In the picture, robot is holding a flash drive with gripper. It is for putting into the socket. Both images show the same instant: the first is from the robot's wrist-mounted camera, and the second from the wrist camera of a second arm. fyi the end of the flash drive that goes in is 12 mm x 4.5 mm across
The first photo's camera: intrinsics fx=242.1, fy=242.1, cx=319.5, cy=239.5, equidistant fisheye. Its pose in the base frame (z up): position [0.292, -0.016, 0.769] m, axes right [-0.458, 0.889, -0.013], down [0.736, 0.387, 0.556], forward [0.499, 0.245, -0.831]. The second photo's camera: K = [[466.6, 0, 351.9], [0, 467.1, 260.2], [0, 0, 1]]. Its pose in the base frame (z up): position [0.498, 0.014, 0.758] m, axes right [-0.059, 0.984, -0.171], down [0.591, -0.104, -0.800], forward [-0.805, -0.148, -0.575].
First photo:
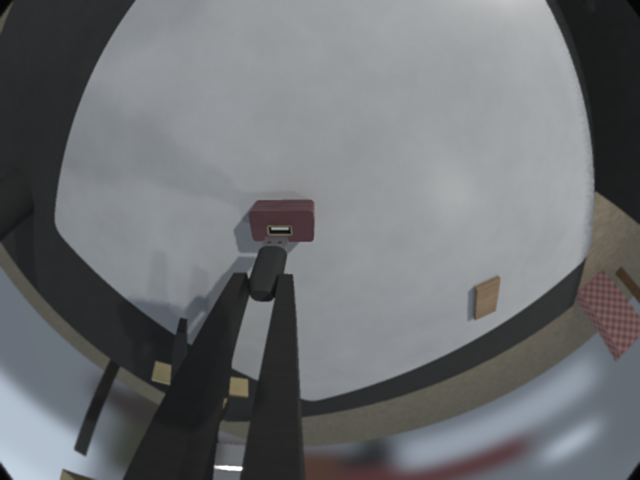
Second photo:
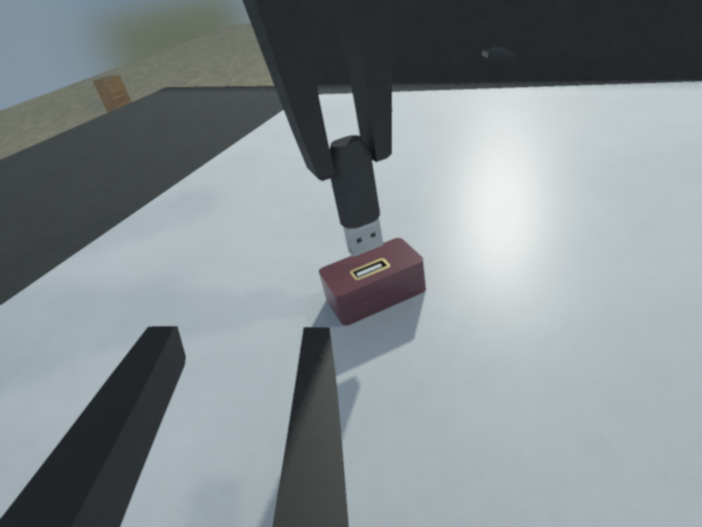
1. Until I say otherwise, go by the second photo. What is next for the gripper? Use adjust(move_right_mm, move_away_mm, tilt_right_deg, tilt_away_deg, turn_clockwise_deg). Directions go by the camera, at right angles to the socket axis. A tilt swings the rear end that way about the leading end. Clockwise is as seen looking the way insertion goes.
adjust(0.1, 0.1, 0, 0, 0)

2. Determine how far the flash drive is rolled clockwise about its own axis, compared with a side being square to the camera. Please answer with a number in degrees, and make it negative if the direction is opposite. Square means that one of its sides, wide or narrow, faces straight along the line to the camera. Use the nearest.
-19
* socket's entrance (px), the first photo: [279, 230]
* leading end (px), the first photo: [276, 239]
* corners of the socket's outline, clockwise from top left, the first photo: [268, 226], [290, 226], [290, 234], [269, 234]
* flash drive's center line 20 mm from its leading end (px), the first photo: [270, 264]
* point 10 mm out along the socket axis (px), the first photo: [276, 240]
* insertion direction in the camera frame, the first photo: [0.01, -0.56, 0.83]
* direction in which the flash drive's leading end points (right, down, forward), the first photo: [0.01, -0.56, 0.83]
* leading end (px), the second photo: [365, 248]
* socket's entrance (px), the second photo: [370, 269]
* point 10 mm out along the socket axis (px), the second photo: [365, 246]
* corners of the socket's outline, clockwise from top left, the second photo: [352, 272], [382, 259], [387, 265], [357, 278]
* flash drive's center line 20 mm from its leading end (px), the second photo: [356, 198]
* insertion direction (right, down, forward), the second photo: [0.17, 0.80, 0.58]
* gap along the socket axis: 9.2 mm
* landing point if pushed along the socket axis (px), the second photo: [369, 269]
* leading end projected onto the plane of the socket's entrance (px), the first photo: [279, 230]

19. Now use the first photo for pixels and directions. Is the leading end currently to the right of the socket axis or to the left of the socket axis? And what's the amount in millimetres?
left, 0.1 mm
